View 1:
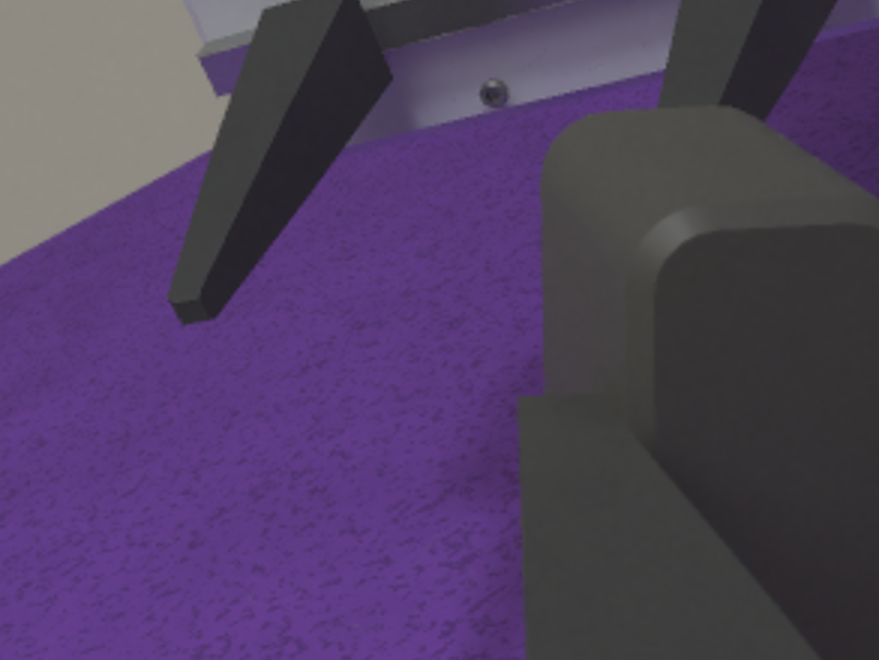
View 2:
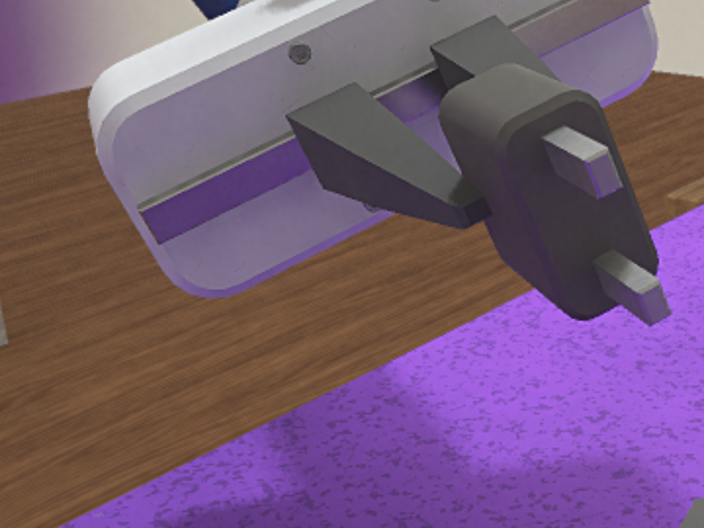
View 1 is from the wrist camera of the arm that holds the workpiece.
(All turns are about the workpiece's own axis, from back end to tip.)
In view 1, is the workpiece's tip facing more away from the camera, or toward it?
Away
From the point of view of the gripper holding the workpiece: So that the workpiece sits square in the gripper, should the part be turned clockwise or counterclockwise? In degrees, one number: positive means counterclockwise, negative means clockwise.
0
